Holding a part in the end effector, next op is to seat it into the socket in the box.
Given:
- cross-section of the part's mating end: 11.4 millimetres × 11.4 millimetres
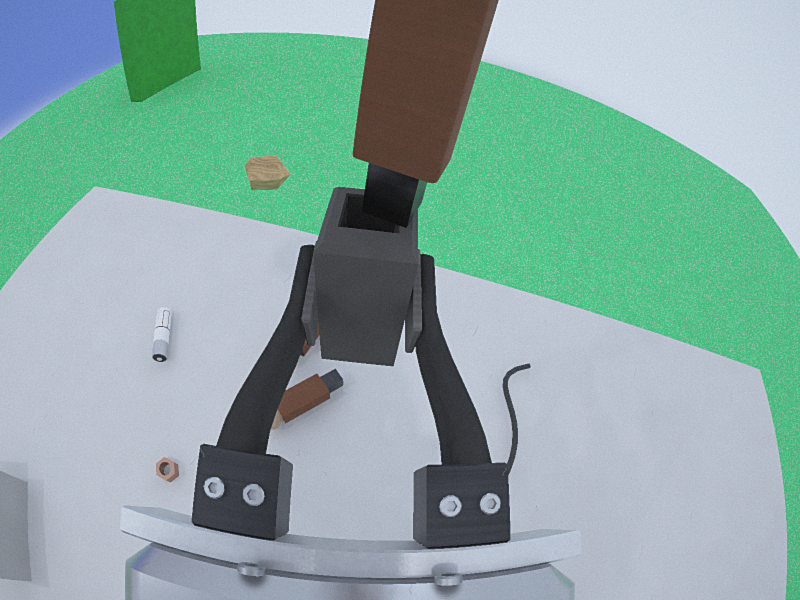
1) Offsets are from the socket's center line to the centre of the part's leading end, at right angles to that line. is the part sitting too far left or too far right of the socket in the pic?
too far right
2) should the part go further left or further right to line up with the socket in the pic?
further left
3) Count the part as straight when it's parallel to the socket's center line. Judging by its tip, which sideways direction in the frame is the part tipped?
Left
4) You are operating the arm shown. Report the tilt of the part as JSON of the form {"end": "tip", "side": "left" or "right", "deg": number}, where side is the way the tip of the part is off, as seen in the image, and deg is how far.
{"end": "tip", "side": "left", "deg": 3}
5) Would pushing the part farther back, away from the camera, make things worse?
Yes
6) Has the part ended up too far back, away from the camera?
Yes
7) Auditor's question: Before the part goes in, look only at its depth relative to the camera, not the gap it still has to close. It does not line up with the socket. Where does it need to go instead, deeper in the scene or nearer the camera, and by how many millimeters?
Nearer the camera, 1.9 mm
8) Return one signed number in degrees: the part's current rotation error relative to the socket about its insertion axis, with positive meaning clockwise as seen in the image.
18
